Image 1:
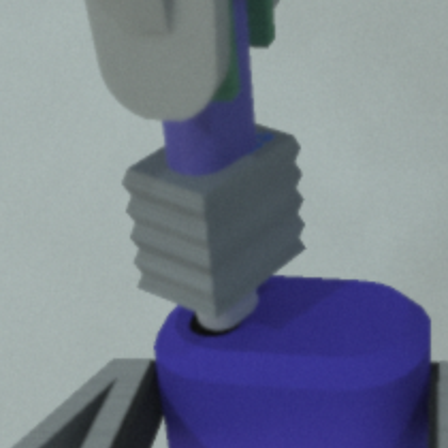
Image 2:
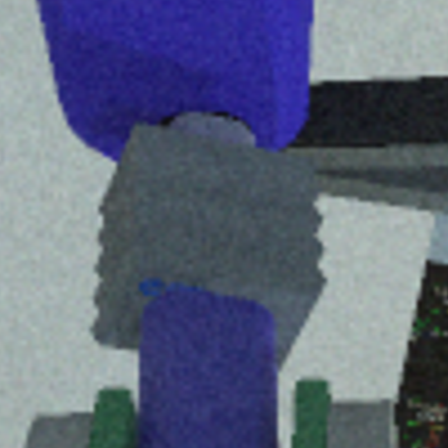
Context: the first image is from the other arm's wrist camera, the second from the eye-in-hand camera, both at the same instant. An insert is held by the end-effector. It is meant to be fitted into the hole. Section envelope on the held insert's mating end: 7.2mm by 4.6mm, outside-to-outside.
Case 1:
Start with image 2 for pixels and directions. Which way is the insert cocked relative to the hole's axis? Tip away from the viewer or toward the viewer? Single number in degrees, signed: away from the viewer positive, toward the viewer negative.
2
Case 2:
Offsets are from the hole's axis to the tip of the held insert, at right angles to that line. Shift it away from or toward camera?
Away
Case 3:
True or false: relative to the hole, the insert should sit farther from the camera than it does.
True
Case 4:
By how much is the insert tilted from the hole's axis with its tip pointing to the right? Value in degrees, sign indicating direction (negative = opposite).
-4
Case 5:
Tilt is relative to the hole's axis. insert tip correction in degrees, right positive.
4
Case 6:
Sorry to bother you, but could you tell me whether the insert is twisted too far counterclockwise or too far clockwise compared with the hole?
Clockwise
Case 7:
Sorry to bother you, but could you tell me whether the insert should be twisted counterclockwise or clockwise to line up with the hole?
Counterclockwise
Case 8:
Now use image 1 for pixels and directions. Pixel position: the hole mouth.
[218, 316]
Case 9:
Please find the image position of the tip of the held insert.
[227, 311]
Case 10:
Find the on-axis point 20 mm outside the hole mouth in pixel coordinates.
[199, 146]
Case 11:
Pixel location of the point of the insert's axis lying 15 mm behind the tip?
[216, 189]
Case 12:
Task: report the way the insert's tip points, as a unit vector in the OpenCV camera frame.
[-0.01, 0.81, 0.58]
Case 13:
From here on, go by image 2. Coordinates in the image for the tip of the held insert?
[209, 134]
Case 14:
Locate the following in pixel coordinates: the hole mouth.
[202, 135]
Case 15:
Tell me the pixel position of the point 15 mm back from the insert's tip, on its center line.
[208, 276]
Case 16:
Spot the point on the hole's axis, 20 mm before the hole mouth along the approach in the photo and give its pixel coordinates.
[181, 333]
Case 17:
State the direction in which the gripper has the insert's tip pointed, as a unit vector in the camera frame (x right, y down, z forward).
[-0.11, -0.59, 0.80]
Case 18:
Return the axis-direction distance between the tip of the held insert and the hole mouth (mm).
1.3
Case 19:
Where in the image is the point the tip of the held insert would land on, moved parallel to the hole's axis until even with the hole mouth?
[210, 123]
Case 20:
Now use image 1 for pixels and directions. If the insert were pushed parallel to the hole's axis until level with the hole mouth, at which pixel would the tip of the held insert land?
[229, 321]
